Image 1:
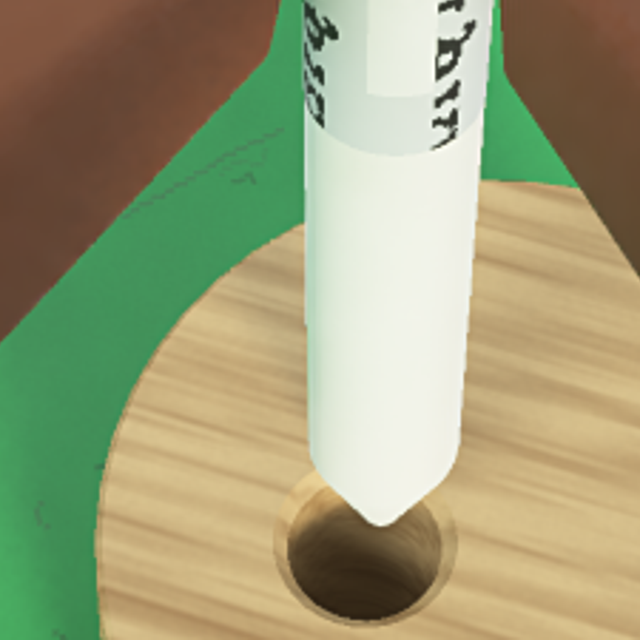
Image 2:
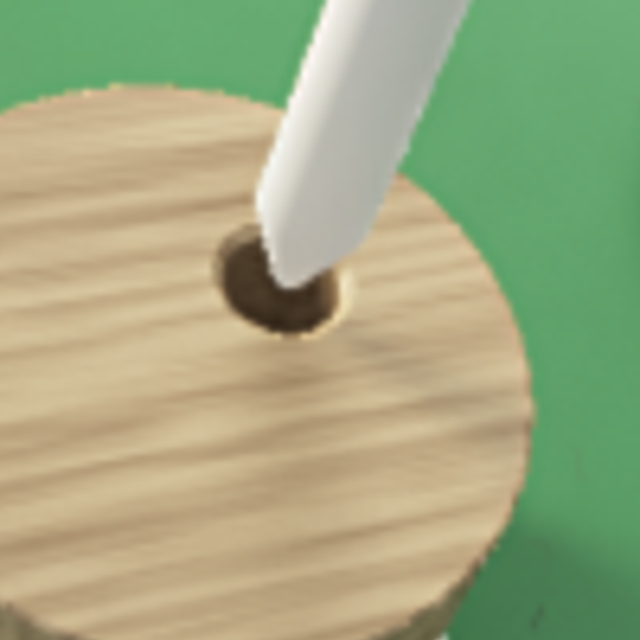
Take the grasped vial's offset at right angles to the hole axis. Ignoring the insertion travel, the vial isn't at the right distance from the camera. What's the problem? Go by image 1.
It's too far from the camera.
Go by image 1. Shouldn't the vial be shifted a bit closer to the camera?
Yes
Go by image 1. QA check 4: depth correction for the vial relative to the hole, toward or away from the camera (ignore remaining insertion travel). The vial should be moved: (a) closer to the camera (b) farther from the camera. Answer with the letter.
a
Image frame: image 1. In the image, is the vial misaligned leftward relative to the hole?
No
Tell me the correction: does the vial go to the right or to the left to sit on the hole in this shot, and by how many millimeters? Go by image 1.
To the left, 1.0 millimeters
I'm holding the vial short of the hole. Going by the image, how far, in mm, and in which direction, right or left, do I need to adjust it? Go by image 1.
1.0 mm, left
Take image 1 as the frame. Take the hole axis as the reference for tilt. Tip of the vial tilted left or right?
Right
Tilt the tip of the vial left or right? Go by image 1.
Left
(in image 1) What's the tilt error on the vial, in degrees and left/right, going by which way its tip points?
2° right
